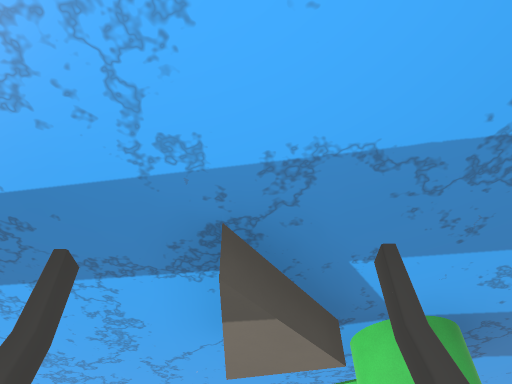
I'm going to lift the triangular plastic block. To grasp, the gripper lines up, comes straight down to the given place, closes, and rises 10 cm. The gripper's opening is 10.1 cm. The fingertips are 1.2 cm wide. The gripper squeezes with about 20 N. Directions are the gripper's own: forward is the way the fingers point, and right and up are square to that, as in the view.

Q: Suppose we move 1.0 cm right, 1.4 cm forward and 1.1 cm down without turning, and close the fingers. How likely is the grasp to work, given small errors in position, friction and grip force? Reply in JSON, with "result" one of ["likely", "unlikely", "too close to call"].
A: {"result": "too close to call"}
